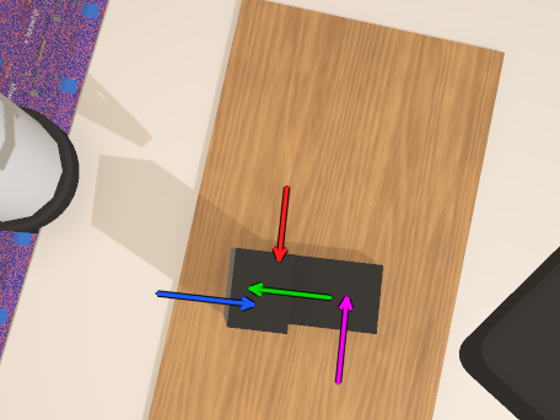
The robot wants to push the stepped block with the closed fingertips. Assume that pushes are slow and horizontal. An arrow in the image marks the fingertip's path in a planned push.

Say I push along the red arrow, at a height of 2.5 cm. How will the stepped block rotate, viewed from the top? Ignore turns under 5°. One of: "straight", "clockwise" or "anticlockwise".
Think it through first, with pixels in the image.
The push goes from [286, 187] to [279, 259].
In the image, it goes mostly down.
The center of mass is at [275, 288].
The push's line passes through the center of mass.
Pushing down, through the center of mass, slides it with almost no turn.
Answer: straight
